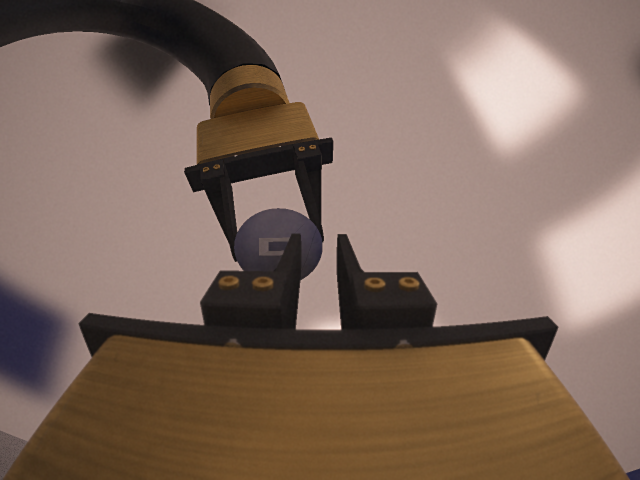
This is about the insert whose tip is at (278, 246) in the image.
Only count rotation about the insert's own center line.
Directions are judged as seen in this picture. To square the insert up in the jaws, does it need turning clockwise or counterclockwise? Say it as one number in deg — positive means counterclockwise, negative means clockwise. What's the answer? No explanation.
+11.5

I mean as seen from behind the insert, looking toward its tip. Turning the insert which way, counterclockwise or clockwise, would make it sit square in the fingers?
clockwise

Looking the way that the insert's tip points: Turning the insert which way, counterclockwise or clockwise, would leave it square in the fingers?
clockwise

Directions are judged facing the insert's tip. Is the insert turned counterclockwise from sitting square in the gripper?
no
